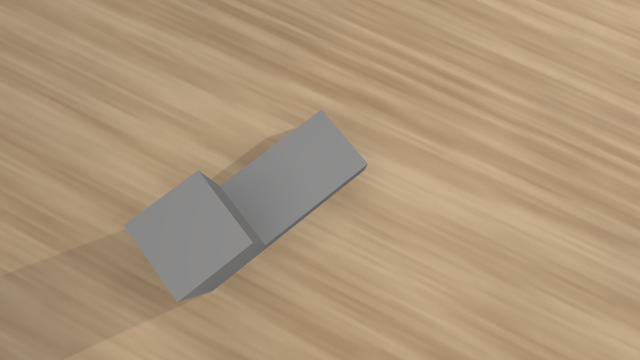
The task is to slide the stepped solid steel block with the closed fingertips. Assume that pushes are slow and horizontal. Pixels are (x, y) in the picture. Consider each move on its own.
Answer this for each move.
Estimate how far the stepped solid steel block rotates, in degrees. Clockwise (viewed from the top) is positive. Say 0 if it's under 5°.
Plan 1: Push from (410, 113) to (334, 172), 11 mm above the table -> 0
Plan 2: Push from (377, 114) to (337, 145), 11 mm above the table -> 0
